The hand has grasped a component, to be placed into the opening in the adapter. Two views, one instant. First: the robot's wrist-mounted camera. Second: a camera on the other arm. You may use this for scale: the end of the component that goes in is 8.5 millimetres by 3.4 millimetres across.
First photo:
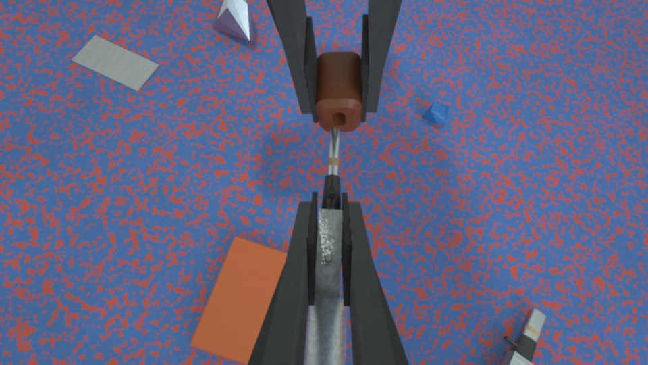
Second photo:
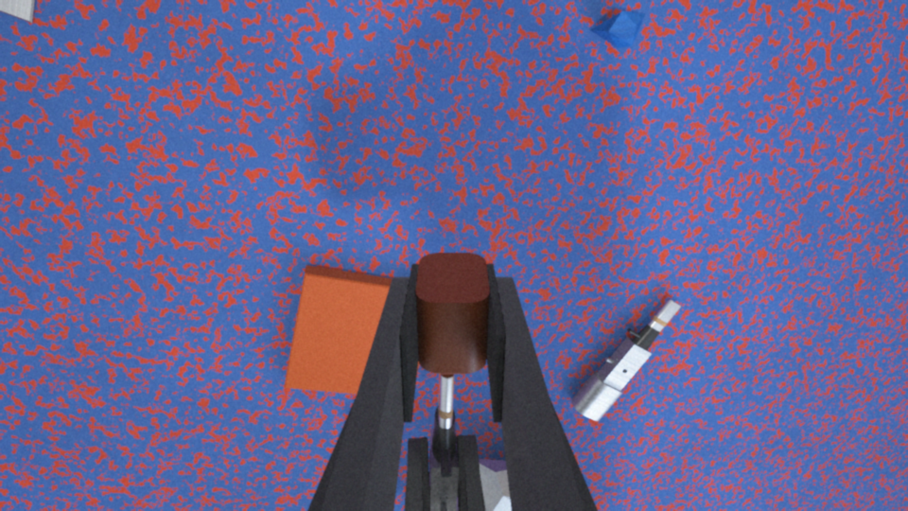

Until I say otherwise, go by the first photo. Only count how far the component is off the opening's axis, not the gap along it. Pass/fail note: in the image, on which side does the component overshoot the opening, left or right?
Left

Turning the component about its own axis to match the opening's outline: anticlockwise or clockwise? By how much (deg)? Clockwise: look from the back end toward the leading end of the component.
anticlockwise, 3°

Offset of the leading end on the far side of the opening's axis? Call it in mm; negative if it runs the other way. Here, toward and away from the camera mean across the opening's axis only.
0.4

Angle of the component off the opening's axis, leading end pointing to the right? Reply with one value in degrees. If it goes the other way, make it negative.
2

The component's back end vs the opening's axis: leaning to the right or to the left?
left

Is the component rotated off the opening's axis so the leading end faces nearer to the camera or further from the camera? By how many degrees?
nearer, 1°
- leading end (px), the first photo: (334, 132)
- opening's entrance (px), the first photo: (339, 119)
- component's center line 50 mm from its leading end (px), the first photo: (327, 282)
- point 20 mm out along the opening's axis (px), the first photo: (338, 173)
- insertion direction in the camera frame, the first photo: [0.02, -0.95, 0.32]
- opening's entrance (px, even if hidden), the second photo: (452, 351)
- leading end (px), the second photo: (446, 366)
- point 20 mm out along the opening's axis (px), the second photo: (452, 413)
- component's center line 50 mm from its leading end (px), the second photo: (441, 497)
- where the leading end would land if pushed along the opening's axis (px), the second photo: (446, 350)
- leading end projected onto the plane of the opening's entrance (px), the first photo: (335, 119)
